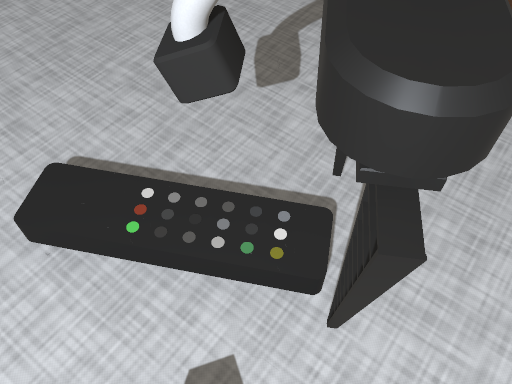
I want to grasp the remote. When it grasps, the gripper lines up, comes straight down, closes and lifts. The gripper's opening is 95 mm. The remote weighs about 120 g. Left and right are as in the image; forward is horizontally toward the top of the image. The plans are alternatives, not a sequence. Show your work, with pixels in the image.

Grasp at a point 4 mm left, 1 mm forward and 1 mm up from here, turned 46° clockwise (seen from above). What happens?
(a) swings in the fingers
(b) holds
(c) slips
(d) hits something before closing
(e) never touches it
Open fingertips: [260, 283] and [387, 198]
Their height above the table: 10 mm
Way in: clear.
The fingers overlap it by 9 mm from their tips.
They meet a corner or a slope.
That's too steep for friction to hold.
Answer: c

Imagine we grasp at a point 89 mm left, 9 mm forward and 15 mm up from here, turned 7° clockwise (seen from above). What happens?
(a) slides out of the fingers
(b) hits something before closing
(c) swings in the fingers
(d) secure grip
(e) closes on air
Open fingertips: [141, 287] and [203, 149]
Their height above the table: 24 mm
Way in: clear.
Between the pads: nothing. They close 5 mm short of it.
Answer: e

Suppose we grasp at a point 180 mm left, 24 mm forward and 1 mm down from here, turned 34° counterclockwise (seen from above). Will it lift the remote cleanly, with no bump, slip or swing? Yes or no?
Open fingertips: [16, 151] and [42, 269]
Their height above the table: 8 mm
Way in: clear.
The fingers overlap it by 11 mm from their tips.
They only catch its edge, so the first finger pushes it aside.
Answer: No

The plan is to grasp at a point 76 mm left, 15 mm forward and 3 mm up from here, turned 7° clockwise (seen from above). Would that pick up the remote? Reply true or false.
Open fingertips: [171, 286] and [224, 155]
Their height above the table: 12 mm
Way in: clear.
The fingers overlap it by 7 mm from their tips.
Width at the pads: 46 mm
Once gripped, the pads press on it about 5° from head-on.
Weight: about 120 g
Center of mass: [176, 224], 12 mm horizontally from the middle of where it's gripped
The pads can hold that.
Answer: true

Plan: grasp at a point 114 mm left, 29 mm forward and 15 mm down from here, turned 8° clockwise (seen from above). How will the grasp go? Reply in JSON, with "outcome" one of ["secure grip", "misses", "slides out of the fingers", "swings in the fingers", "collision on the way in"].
Open fingertips: [110, 277] and [173, 157]
Their height above the table: -6 mm
Way in: a finger hits the table at [175, 153].
Answer: {"outcome": "collision on the way in"}

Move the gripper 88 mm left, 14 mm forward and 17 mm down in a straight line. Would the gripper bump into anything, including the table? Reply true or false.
Path of the gripper's tip: [334, 240] to [185, 234]
Height above the table: 9 mm to -8 mm
After 47 mm, a finger hits the table at [267, 175].
Answer: true

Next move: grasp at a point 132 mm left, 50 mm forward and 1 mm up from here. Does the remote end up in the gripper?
Open fingertips: [89, 232] and [138, 117]
Their height above the table: 10 mm
Way in: a finger hits the remote at [81, 224].
Answer: No

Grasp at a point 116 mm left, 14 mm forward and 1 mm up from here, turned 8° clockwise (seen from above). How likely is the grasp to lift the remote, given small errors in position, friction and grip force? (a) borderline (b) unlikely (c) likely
Open fingertips: [94, 290] and [164, 158]
Their height above the table: 10 mm
Way in: clear.
The fingers overlap it by 9 mm from their tips.
Width at the pads: 45 mm
Once gripped, the pads press on it head-on.
Weight: about 120 g
Center of mass: [176, 224], 26 mm horizontally from the middle of where it's gripped
The pads can hold that.
Answer: c
